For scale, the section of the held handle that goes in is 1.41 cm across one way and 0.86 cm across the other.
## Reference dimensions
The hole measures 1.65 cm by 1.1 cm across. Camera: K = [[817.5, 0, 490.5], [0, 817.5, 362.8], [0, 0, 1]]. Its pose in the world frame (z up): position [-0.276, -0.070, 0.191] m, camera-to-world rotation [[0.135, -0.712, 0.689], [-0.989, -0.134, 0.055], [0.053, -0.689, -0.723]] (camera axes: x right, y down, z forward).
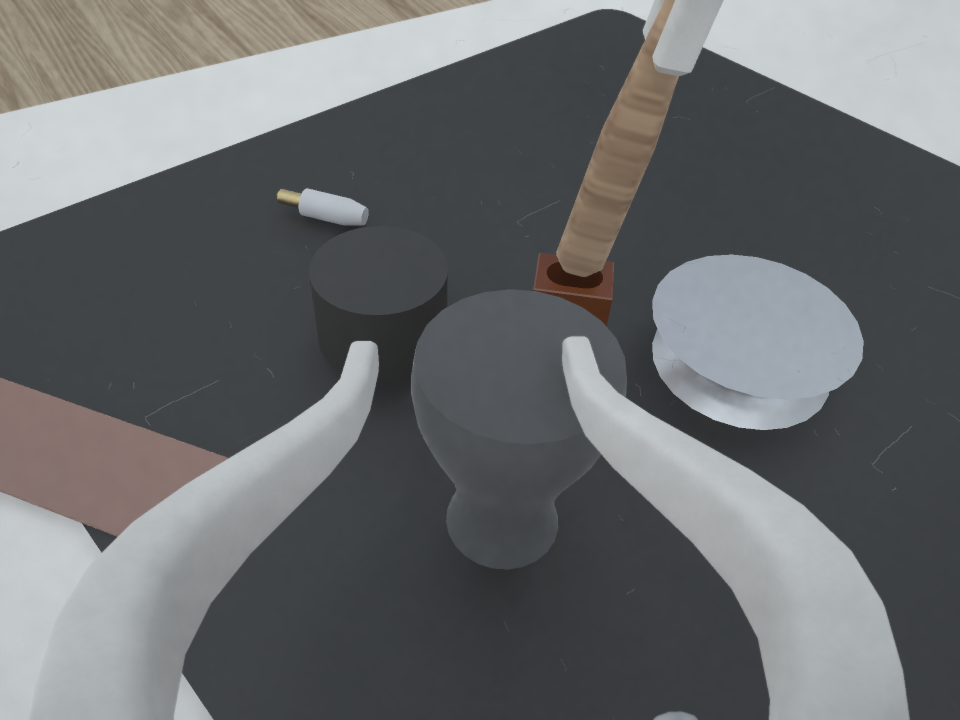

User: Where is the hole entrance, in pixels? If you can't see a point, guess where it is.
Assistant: (574, 274)
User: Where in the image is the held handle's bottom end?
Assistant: (575, 269)
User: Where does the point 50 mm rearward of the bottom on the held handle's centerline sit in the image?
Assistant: (636, 119)
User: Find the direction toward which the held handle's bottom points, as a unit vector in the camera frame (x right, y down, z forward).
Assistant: [-0.22, 0.64, 0.73]
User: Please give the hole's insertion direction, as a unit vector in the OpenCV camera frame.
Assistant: [-0.05, 0.69, 0.72]
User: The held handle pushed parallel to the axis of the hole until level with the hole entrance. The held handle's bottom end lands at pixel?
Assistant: (575, 274)
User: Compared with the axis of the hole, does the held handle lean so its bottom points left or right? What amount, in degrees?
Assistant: left, 9.8°
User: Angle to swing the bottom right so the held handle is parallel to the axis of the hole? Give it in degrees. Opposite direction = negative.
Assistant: +9.8
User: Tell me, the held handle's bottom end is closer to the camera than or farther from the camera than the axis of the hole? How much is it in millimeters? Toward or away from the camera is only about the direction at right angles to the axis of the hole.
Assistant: farther, 0.1 mm
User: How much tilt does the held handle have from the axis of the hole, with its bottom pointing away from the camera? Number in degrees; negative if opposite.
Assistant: +0.5
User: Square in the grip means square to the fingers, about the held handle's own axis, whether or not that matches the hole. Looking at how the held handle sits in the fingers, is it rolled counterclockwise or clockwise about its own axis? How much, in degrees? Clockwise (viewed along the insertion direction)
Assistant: clockwise, 11.7°
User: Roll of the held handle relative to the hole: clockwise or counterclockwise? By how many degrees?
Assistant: 0.0°
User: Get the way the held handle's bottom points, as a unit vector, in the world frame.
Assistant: [0.02, 0.17, -0.99]
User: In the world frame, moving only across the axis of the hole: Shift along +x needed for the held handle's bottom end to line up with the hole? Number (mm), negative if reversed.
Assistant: -0.1
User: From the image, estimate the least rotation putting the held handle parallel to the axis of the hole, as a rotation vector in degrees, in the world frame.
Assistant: [-10, 1, 0]
